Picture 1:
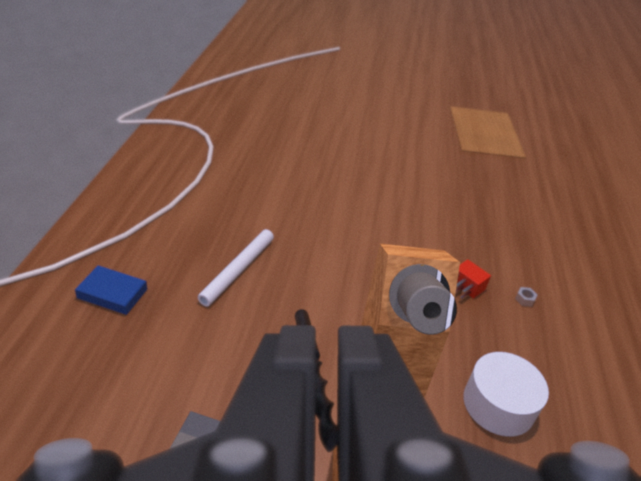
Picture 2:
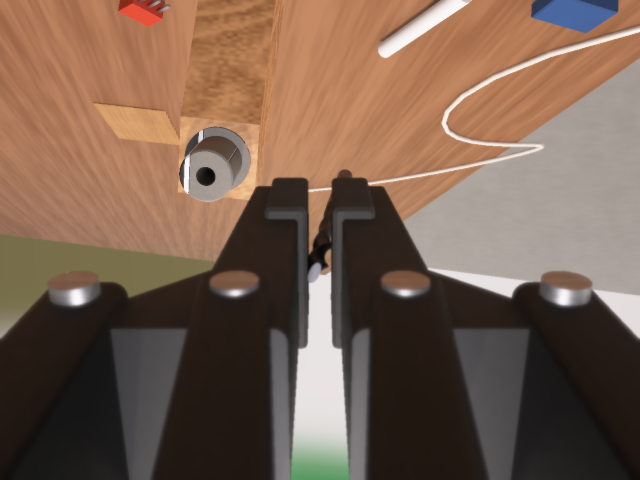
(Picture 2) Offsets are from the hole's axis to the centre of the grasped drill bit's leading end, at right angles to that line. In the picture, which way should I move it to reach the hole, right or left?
left
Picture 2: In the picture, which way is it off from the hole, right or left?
right
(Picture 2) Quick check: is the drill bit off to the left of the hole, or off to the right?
It's off to the right.
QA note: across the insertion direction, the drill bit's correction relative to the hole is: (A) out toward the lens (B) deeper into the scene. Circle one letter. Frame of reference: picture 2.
B
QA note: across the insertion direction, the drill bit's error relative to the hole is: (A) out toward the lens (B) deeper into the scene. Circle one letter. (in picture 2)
A
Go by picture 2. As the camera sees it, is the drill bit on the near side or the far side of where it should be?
the near side
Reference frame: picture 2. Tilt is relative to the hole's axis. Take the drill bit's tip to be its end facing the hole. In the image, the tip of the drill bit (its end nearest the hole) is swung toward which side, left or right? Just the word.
right
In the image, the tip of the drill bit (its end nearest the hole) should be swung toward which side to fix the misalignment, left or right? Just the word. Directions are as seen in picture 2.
left
